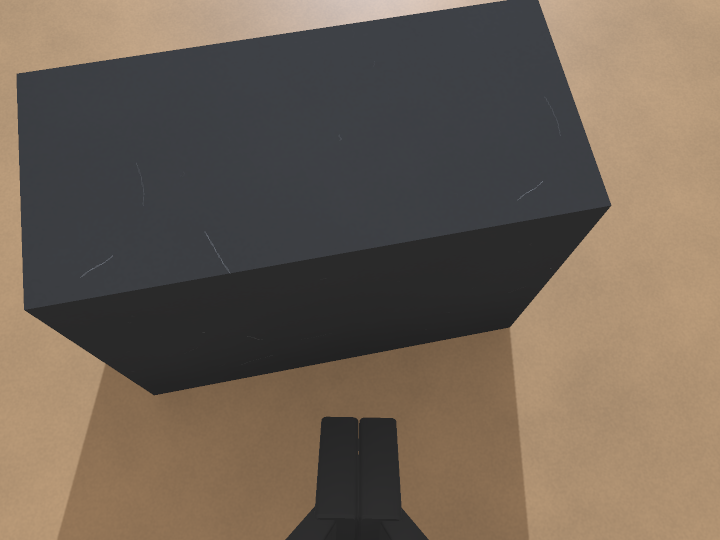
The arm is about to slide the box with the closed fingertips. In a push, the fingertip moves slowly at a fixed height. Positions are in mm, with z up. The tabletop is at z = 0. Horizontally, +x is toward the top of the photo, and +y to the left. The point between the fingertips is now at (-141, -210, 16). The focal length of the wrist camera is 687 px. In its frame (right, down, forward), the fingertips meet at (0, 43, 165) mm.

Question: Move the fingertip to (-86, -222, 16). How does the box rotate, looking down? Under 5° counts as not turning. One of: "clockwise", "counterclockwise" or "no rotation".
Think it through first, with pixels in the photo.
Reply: The push goes from (357, 449) to (402, 240).
In the photo, it goes mostly up.
The center of mass is at (315, 227). Projected to the push's height, it's at (319, 263).
The push's line passes right of the center of mass.
Pushing up, right of the center of mass, turns it counterclockwise.
Answer: counterclockwise
